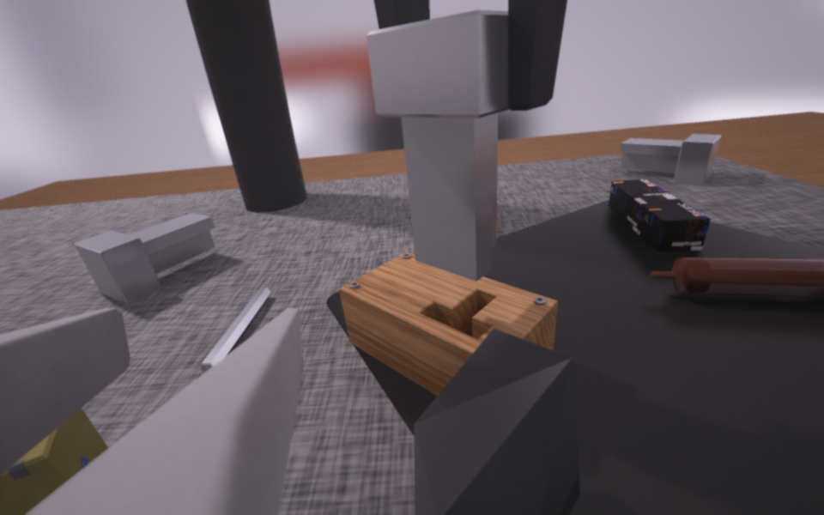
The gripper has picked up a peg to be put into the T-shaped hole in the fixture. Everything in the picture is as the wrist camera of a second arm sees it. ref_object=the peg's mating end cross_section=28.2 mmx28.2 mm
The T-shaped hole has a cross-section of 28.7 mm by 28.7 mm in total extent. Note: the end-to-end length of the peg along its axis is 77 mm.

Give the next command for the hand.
It's lined up and straight, so push it straight in.
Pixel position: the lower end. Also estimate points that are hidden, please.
(466, 255)
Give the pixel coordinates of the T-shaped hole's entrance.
(468, 307)
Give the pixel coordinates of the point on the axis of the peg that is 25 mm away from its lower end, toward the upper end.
(464, 193)
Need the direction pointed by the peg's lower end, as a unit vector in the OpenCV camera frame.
[0.09, 0.89, 0.45]
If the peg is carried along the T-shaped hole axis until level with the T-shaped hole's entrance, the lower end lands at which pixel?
(468, 307)
